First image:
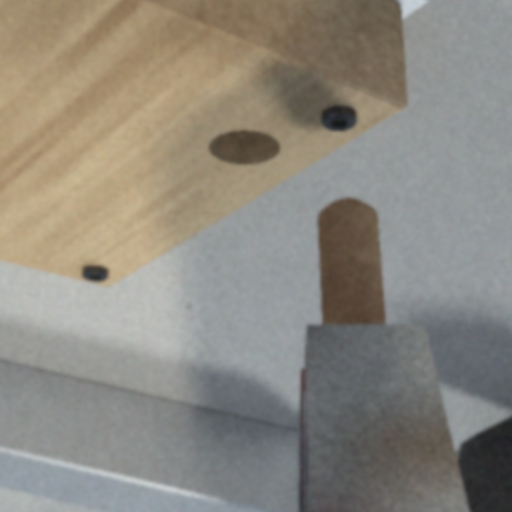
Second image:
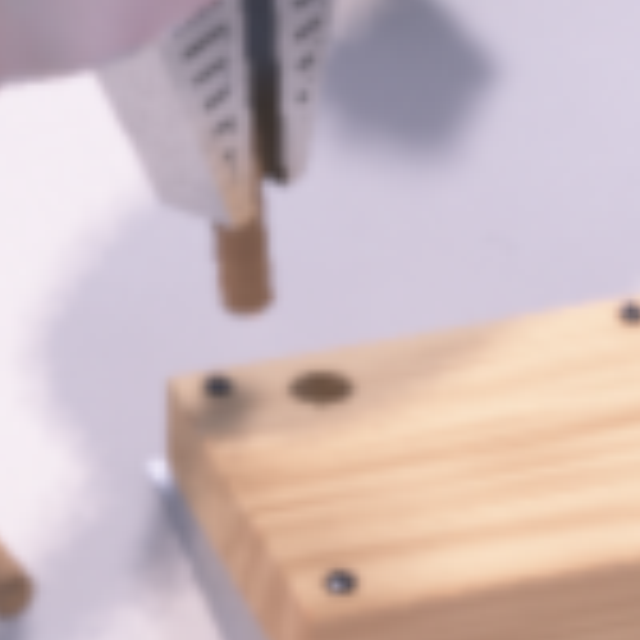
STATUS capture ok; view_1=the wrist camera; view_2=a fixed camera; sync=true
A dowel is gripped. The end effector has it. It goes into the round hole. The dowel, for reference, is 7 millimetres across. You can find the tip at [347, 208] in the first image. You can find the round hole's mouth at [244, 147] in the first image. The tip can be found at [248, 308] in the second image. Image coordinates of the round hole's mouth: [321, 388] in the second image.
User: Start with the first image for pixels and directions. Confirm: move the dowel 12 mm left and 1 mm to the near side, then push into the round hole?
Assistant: Not yet. Swing the dowel's rear end 6 degrees to the far side, pivoting on its tip. Then make that move, and push it straight in.

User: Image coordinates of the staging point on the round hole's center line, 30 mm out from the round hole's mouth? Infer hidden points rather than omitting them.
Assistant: [242, 392]

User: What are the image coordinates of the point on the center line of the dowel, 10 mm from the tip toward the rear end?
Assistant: [351, 284]

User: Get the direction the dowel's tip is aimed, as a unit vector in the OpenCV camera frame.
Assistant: [0.00, -0.85, 0.53]

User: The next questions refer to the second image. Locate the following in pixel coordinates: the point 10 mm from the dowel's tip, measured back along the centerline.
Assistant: [241, 244]

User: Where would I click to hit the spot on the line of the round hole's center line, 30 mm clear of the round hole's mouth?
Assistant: [320, 184]

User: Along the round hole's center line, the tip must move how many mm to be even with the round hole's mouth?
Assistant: 8 mm

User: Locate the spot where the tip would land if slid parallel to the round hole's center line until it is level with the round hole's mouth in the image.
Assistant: [248, 359]

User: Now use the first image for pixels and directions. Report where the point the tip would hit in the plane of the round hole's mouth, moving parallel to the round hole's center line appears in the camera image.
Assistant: [344, 149]

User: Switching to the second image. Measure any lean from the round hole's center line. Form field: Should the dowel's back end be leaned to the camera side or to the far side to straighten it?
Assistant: The back end should be leaned 5° to the far side.

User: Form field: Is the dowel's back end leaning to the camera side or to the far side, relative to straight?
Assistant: The back end leans 5° to the camera side.

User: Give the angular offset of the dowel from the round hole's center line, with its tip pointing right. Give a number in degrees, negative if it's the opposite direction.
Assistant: 4

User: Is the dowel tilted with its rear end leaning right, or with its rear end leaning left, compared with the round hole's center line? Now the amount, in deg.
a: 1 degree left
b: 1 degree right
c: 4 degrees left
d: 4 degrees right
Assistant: c
